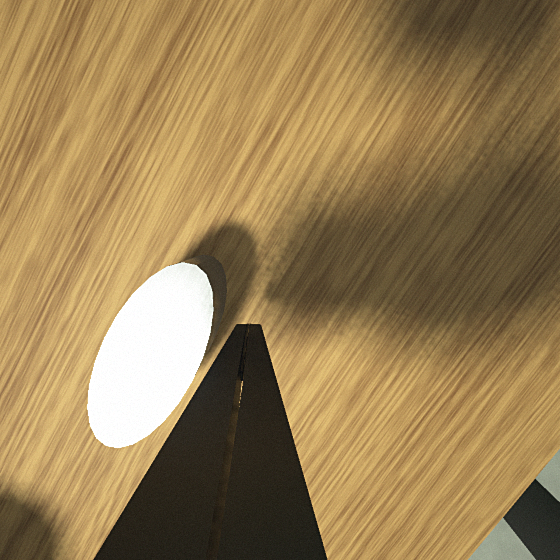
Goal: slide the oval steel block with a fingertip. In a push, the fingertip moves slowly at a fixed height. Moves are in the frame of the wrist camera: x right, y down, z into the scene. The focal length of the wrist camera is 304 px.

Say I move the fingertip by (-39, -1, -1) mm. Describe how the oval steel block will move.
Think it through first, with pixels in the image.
The push goes from (249, 327) to (156, 325).
In the image, it goes mostly left.
The center of mass is at (164, 343). Projected to the push's height, it's at (159, 348).
The push's line passes above the center of mass.
Pushing left, above the center of mass, turns it counterclockwise.
Answer: It slides, and turns counterclockwise by about 25° (seen from above).

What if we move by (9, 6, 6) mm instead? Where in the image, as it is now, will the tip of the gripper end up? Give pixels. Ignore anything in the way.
(270, 338)

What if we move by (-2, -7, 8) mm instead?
(247, 310)

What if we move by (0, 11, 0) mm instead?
(249, 353)
